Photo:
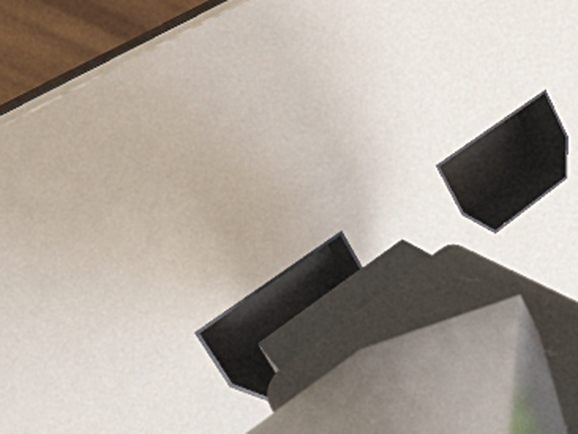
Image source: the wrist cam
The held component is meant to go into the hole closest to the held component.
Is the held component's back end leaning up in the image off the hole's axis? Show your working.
Tip at x=357, y=330
10 mm back along its center line: x=387, y=357
If it were straight, that would be at x=385, y=353
The difference has a component of 3.8 px down in the image
At about 8.17 px/mm, that's 3.8 / 8.17 = 0.5 mm
Its back end leans asin(0.5 / 10) = 3° that way, so its tip points up in the image
=> no
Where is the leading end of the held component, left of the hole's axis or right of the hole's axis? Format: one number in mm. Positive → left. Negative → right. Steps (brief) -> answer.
Tip at x=357, y=330, hole at x=298, y=323
Gap along the axis ≈ 11.5 mm
Pushed straight in, it lands at x=329, y=308
Its miss has a component of 31.6 px right
Scale that way ≈ 6.83 px/mm
Offset = 31.6 / 6.83 = 4.6 mm
=> -4.6
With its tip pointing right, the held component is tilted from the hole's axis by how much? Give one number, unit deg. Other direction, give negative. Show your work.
Tip at x=357, y=330
10 mm back along its center line: x=387, y=357
If it were straight, that would be at x=385, y=353
The difference has a component of 2.2 px right
At about 7.73 px/mm, that's 2.2 / 7.73 = 0.3 mm
Its back end leans asin(0.3 / 10) = 2° that way, so its tip points left
=> -2
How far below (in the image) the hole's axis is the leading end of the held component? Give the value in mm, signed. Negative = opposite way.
-1.5
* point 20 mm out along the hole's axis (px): x=345, y=368
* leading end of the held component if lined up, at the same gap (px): x=323, y=347
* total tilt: 3°
